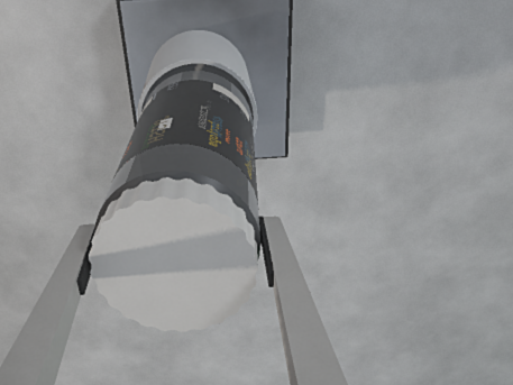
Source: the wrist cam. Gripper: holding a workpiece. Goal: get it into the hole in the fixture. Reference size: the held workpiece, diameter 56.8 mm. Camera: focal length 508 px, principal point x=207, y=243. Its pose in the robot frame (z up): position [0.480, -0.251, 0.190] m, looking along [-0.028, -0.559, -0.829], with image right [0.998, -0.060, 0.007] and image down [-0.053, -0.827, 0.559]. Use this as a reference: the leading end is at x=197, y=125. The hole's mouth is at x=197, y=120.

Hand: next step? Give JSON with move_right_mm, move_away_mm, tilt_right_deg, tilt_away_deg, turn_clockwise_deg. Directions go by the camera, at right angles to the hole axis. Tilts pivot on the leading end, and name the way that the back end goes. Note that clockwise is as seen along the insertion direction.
{"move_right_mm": -0.1, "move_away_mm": -1.6, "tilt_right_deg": 3, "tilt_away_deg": -1, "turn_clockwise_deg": 0}
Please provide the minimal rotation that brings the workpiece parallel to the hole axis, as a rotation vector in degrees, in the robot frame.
[0, 3, 0]
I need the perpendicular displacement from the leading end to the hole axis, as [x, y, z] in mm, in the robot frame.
[0.1, 1.6, 0.0]
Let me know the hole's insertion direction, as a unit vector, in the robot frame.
[0.00, 0.00, -1.00]
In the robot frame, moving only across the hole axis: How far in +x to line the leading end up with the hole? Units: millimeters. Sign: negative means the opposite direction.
0.1
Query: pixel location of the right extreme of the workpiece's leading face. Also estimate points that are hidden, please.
x=248, y=127
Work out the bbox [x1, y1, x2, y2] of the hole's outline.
[141, 63, 253, 171]
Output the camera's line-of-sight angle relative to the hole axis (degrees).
20.5°
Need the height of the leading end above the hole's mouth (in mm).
1.6 mm
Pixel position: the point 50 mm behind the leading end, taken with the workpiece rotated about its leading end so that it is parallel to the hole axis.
x=196, y=166
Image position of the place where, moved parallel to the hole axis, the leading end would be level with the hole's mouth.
x=197, y=123
